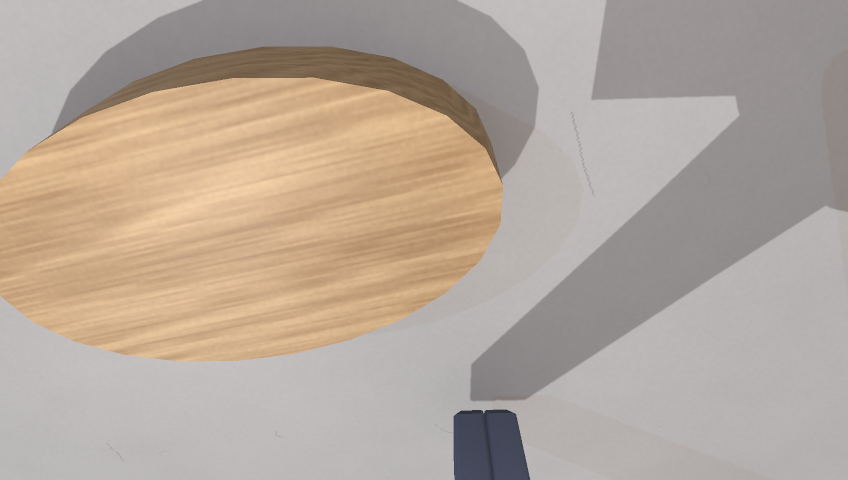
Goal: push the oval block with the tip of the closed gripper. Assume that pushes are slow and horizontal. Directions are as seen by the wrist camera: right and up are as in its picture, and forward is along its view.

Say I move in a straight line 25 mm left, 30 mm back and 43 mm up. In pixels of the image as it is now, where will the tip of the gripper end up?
(335, 199)

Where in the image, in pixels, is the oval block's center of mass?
(248, 217)

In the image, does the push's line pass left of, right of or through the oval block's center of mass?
Right of it

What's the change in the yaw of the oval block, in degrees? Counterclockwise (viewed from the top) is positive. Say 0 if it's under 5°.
26
